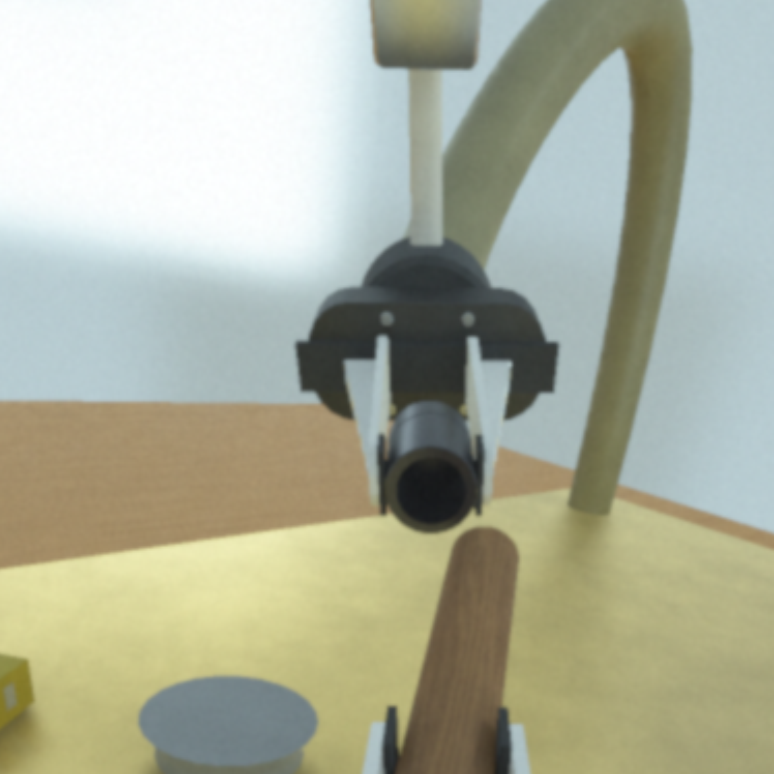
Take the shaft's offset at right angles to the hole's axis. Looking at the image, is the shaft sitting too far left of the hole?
No

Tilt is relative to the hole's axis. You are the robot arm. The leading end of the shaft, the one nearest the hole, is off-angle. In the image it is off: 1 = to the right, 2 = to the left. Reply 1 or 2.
1

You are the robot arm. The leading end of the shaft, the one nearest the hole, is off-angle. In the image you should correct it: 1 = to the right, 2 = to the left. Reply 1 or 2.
2

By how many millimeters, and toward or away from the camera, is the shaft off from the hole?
15.8 mm away from the camera.

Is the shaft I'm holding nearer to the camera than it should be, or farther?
It's farther than it should be.

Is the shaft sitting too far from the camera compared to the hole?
Yes
